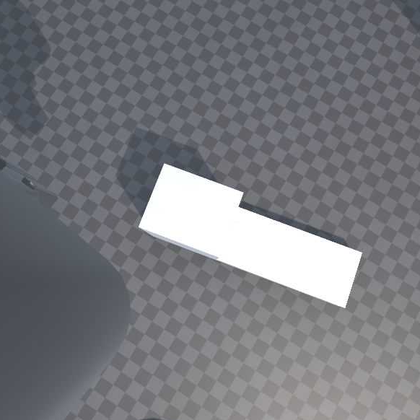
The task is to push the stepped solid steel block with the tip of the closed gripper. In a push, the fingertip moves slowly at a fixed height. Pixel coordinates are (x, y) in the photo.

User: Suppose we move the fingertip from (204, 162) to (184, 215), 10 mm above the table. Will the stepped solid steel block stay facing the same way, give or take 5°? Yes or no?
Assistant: No
